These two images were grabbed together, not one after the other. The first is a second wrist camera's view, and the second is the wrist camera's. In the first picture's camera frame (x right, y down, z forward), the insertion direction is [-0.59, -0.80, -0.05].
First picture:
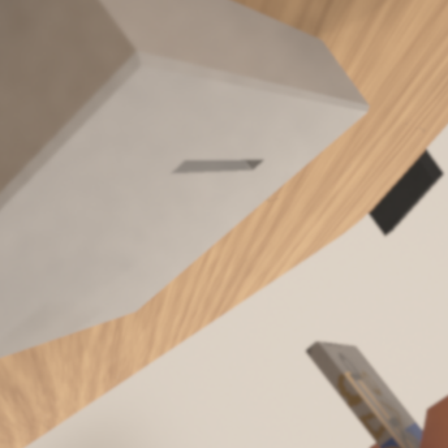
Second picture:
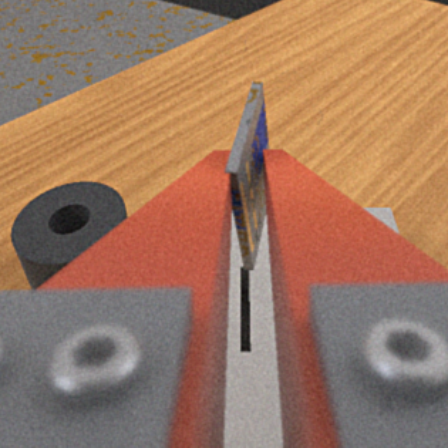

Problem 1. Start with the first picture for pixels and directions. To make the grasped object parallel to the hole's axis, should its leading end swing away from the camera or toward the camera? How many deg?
9° toward
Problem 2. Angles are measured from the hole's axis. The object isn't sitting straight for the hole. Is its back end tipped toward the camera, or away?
Toward
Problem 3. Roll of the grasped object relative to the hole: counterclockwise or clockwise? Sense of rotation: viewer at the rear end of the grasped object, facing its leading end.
Clockwise
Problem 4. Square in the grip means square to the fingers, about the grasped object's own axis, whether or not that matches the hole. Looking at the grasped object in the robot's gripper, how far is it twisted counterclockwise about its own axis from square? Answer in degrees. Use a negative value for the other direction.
-13
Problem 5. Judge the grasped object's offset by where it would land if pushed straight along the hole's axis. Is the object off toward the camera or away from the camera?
away from the camera
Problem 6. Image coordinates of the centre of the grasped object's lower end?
(332, 347)
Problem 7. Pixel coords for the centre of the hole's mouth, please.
(222, 165)
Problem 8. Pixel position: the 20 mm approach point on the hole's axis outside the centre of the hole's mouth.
(312, 286)
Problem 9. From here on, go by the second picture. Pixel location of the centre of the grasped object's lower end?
(259, 222)
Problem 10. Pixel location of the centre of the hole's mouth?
(245, 305)
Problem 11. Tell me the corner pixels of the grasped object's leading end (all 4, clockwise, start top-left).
(264, 181), (272, 182), (253, 271), (244, 269)
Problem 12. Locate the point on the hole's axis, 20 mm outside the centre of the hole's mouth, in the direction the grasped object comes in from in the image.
(243, 254)
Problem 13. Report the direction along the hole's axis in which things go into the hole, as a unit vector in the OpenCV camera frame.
[0.01, 0.83, 0.56]
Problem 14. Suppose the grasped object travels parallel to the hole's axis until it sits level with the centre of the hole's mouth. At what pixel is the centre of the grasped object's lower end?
(259, 298)
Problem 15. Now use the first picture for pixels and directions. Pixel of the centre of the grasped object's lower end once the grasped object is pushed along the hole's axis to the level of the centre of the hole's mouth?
(210, 183)
